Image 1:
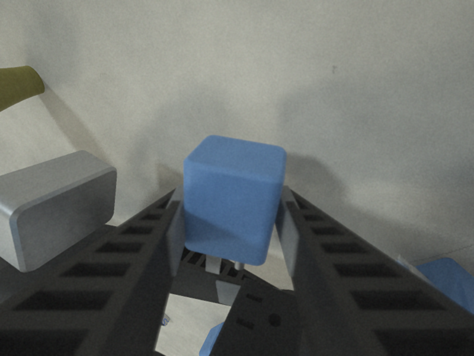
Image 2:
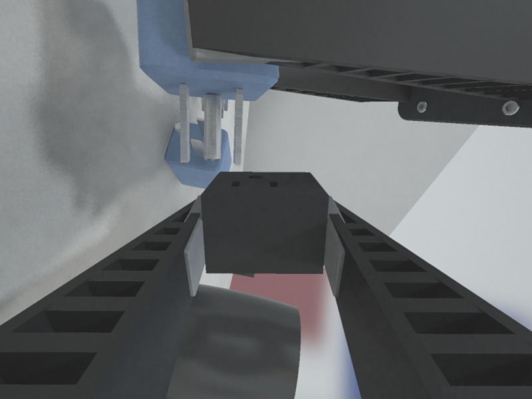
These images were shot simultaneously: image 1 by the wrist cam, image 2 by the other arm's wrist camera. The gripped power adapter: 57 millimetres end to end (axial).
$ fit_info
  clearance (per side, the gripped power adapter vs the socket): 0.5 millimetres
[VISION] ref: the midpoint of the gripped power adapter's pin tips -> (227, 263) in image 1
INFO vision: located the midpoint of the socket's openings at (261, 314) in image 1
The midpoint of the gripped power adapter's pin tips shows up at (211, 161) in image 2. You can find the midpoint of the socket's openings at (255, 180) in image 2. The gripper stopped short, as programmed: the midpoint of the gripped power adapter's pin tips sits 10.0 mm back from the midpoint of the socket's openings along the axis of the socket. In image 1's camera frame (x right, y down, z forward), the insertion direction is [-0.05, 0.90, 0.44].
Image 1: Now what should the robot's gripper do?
Swing the gripped power adapter's tail end 3° to the left and 4° further from the camera, pivoting on its tip. Turn it 10° clockwise, as seen from its tail end. Shift the gripped power adapter 17.0 mm to the right and 16.4 mm nearer to the camera. Then guide it straight in.
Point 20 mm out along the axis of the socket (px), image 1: (266, 281)
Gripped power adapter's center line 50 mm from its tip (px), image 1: (237, 170)
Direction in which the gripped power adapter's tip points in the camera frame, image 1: [-0.10, 0.86, 0.50]
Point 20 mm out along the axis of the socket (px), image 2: (255, 122)
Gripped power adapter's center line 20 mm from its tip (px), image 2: (212, 82)
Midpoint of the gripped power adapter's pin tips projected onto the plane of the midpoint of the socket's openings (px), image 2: (213, 197)
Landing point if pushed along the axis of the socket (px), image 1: (226, 278)
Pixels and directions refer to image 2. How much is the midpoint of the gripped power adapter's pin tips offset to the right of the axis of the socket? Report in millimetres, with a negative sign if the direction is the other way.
-13.1
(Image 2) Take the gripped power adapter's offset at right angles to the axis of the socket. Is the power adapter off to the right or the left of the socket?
It's off to the left.
